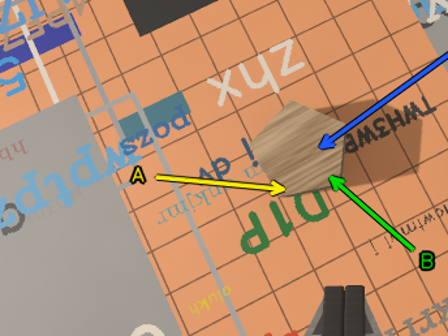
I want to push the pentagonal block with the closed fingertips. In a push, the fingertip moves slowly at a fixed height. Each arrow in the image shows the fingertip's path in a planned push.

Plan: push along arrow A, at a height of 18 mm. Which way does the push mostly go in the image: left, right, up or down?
right

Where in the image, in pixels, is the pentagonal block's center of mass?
(304, 152)

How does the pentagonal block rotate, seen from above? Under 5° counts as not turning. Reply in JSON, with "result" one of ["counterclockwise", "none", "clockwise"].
{"result": "counterclockwise"}
